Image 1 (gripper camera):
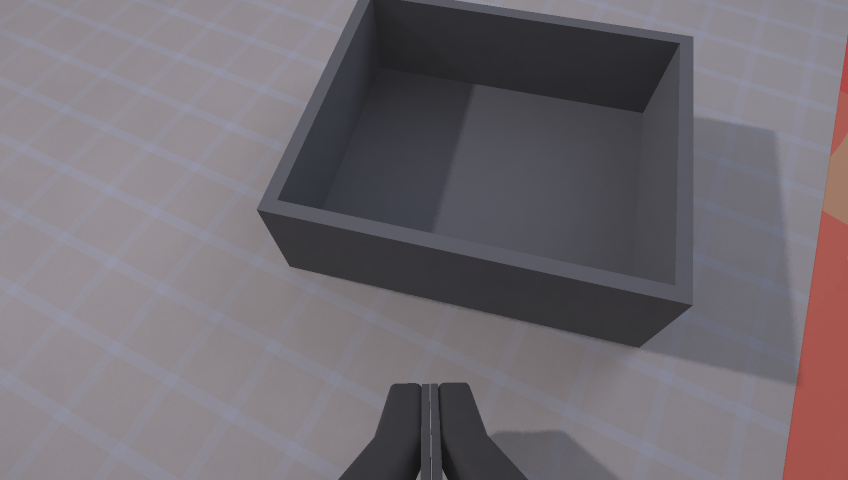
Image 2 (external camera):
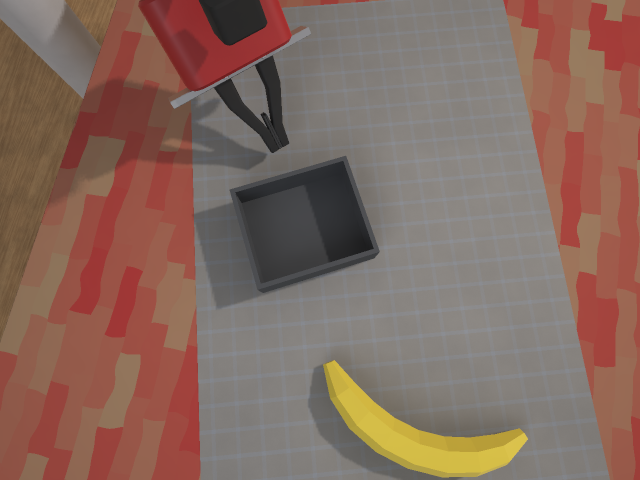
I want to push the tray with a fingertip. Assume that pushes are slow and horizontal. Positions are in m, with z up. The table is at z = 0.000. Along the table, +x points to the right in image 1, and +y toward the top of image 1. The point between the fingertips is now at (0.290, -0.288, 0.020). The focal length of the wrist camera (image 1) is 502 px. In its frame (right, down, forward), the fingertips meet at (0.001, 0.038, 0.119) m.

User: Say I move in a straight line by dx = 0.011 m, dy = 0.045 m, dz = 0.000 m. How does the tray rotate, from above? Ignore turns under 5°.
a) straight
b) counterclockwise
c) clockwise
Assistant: a

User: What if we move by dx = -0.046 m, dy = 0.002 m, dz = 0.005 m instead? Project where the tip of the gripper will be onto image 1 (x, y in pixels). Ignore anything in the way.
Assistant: (230, 386)
